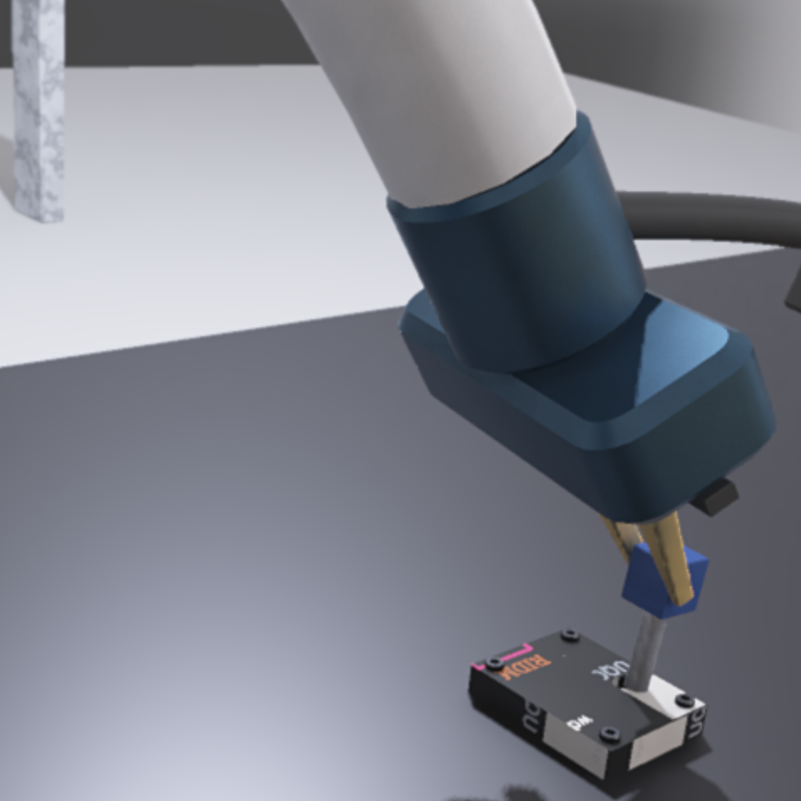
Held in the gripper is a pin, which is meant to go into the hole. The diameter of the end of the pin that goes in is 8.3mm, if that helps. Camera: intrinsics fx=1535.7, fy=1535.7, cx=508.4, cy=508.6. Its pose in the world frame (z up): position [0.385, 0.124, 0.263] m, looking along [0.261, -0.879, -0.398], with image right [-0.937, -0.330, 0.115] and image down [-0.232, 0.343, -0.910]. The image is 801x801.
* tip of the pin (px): [636, 686]
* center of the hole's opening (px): [625, 682]
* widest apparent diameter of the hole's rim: 26 px
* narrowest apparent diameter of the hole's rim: 12 px
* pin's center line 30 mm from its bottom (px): [657, 605]
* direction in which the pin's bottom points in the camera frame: [-0.20, 0.91, 0.35]
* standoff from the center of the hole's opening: 0.0006 m
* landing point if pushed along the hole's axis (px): [636, 688]
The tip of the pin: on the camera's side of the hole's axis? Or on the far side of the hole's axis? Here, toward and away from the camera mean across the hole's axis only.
camera's side
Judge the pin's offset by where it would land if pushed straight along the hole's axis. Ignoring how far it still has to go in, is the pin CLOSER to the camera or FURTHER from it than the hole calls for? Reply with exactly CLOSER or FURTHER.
CLOSER
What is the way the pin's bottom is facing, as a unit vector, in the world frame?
[0.07, 0.07, -0.99]
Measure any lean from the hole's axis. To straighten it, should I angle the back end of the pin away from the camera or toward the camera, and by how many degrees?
Toward the camera, 3 degrees
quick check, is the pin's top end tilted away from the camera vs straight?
yes
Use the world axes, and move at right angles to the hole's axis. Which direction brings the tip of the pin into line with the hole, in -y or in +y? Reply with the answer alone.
-y
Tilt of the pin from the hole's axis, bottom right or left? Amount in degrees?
left, 5°
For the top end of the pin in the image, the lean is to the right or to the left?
right
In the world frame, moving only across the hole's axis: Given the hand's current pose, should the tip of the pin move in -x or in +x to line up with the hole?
+x
